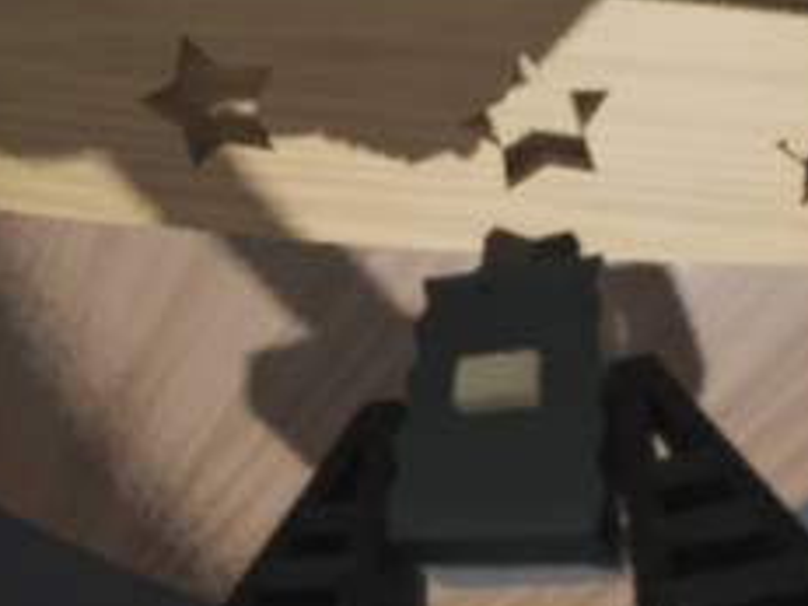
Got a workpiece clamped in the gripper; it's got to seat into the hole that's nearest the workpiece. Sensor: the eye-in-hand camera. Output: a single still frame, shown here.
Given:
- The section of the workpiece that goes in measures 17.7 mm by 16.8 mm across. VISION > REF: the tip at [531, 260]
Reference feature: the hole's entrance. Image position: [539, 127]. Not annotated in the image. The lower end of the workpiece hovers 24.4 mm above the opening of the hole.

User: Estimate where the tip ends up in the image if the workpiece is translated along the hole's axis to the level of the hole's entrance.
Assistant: [520, 156]
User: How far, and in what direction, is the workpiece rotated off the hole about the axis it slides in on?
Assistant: 22 degrees counterclockwise
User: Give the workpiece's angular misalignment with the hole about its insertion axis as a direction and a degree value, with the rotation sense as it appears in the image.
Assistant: anticlockwise 22 deg
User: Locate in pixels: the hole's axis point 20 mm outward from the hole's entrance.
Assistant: [551, 206]
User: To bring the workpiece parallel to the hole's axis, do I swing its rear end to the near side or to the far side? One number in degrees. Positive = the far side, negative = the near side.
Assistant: -11
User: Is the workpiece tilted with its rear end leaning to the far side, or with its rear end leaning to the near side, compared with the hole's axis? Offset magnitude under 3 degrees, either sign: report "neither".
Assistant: far side
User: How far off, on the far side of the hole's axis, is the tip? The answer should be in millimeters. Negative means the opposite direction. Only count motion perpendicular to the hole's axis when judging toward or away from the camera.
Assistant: 4.3
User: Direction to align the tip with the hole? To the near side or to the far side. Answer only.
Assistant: near side
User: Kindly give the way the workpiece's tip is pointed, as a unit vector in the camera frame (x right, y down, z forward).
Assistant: [0.10, -0.65, 0.76]
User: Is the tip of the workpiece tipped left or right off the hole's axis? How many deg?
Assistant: 7 degrees right
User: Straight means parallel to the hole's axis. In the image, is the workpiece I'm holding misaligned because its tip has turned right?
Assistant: Yes
